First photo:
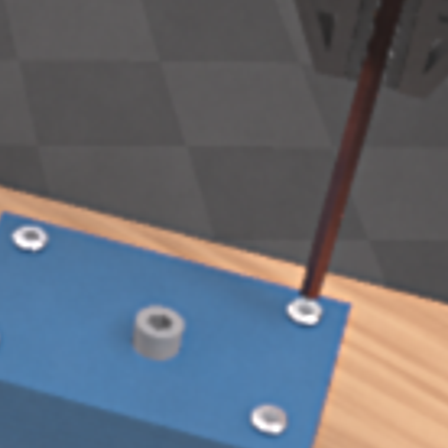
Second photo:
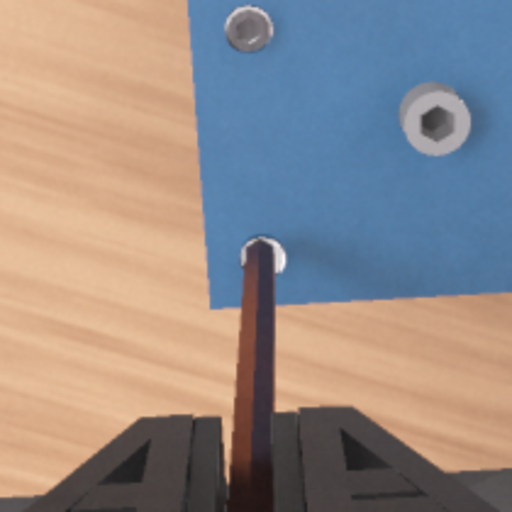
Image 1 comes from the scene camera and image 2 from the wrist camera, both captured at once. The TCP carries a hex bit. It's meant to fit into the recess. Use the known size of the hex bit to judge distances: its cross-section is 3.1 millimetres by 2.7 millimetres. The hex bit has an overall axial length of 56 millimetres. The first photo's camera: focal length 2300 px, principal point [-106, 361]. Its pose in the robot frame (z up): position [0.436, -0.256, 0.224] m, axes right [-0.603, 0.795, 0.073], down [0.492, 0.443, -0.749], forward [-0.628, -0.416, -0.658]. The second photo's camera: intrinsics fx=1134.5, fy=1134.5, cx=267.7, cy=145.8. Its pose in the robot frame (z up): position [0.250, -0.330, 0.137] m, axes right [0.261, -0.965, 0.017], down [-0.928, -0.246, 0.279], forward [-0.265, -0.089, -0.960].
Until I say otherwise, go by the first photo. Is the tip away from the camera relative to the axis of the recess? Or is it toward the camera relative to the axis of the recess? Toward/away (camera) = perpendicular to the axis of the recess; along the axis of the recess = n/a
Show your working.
The first photo: tip at [309, 295], recess at [160, 322]
The second photo: tip at [260, 253], recess at [437, 123]
Let g be the gap along the axis, d the offset away from the first photo's camera, and s the offset to the right in the first photo
s ≈ 17.7 mm
In the first photo it looks 7.0 mm out along the axis: 0.77 g + 0.63 d - 0.02 s = 7.0
In the second photo it looks 1.8 mm out along the axis: 0.31 g + 0.86 d - 0.4 s = 1.8
Solving: g = 1.6 mm, d = 9.8 mm
Final answer: away
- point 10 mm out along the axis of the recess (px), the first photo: [172, 261]
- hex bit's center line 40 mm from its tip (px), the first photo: [382, 35]
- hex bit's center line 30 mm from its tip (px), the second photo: [254, 418]
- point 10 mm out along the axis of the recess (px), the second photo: [456, 155]
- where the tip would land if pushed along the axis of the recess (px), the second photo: [260, 246]
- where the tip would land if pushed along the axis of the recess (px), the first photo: [306, 306]
